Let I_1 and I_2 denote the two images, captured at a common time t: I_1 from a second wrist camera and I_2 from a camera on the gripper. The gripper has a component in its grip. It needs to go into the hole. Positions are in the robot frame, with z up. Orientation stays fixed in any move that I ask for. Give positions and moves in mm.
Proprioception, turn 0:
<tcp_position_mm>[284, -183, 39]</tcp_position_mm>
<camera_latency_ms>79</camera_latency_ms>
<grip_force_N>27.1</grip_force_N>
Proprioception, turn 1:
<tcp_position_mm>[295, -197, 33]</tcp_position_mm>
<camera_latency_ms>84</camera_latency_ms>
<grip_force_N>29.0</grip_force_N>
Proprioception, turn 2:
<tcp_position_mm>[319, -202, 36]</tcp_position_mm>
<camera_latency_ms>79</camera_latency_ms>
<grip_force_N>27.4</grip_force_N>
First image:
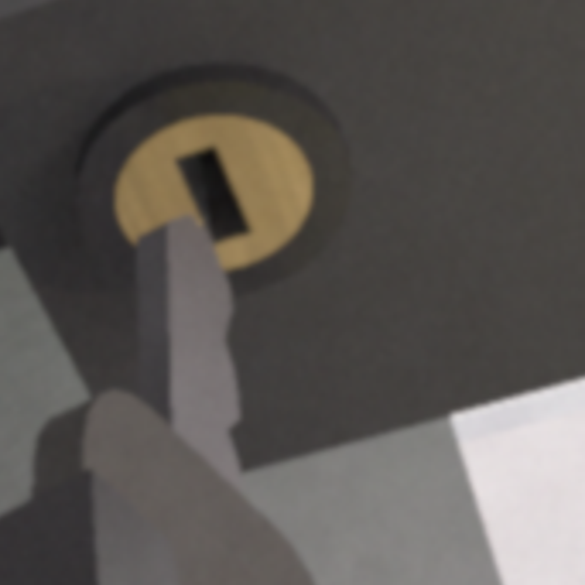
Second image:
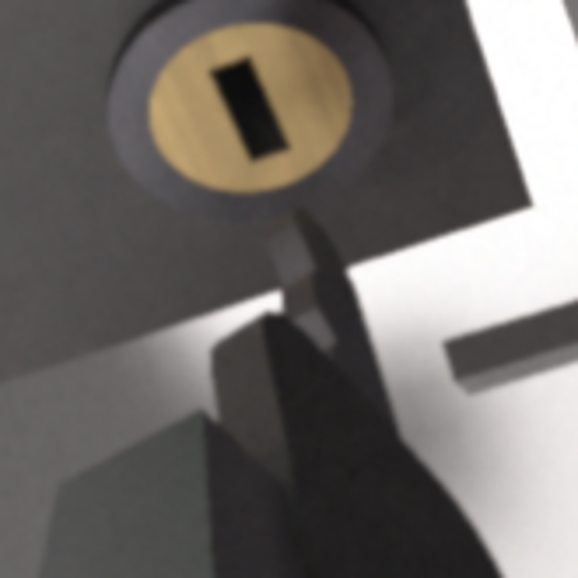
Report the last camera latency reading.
79 ms

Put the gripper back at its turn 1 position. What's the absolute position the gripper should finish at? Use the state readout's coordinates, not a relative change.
[295, -197, 33]
